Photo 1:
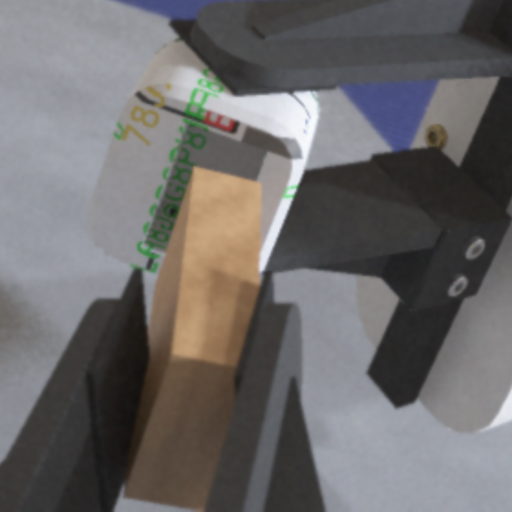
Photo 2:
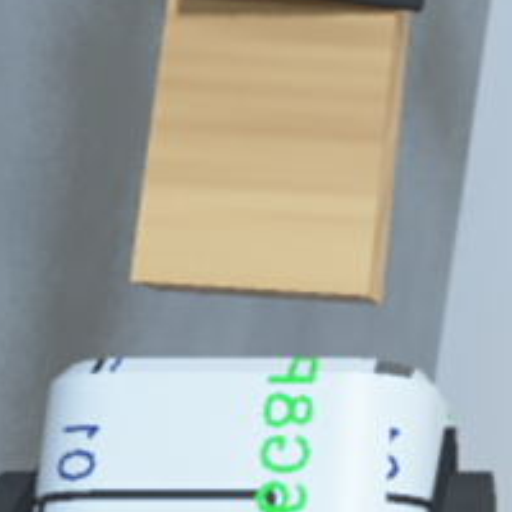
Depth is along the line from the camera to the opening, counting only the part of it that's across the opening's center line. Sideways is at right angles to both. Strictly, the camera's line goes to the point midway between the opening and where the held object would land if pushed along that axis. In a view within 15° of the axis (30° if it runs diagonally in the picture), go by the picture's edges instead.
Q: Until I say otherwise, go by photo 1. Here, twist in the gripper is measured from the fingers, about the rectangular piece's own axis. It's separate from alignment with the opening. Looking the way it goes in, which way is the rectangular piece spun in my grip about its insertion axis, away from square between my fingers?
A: Clockwise
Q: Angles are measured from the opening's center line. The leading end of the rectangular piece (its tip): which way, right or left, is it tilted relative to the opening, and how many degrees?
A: Left, 9°
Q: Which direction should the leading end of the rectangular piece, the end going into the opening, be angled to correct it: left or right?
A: right
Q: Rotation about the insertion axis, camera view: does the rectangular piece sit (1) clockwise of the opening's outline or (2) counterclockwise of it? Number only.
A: 2
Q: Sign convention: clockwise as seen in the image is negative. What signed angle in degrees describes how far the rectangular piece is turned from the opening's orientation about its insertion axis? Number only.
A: 2
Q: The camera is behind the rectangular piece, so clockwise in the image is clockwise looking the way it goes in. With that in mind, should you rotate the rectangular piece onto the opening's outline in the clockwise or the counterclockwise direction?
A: Rotate it in the clockwise direction.
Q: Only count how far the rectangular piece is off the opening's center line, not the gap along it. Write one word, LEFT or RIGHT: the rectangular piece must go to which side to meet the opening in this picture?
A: LEFT
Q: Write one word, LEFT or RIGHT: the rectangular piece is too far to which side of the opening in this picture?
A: RIGHT
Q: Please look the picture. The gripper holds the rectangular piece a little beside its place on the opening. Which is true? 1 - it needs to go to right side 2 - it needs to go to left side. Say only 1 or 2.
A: 2
